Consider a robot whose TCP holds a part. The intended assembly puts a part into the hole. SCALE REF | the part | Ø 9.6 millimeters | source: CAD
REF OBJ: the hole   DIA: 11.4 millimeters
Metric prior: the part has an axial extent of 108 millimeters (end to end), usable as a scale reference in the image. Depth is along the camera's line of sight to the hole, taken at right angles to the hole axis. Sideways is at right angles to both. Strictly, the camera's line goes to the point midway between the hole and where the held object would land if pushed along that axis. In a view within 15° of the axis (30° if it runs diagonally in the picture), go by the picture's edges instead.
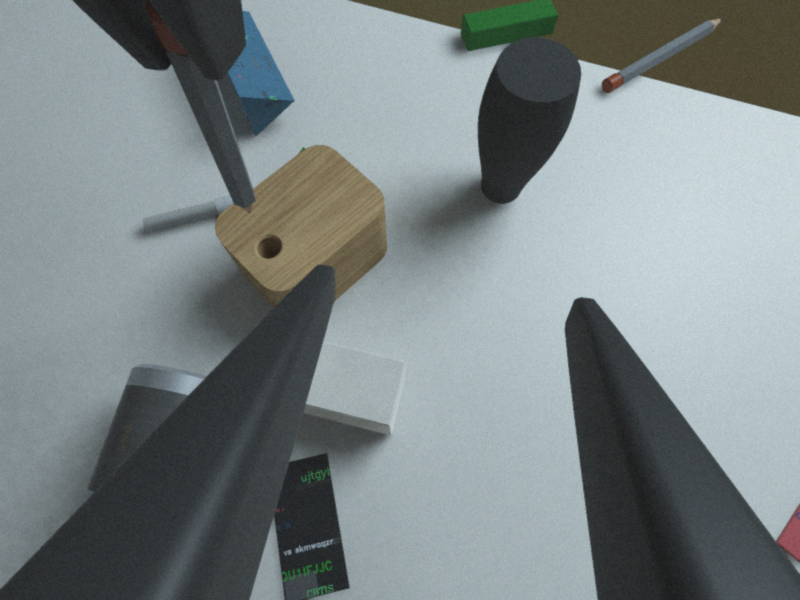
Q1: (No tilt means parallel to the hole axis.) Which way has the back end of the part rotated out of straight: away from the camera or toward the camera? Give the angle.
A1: Toward the camera, 9°

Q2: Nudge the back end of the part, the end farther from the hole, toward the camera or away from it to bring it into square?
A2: Away from it

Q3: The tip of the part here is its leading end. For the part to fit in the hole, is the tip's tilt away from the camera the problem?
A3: Yes

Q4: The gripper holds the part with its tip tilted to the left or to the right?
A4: The tip is tilted to the left.

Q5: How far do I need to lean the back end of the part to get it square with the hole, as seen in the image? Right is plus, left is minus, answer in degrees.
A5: -3°
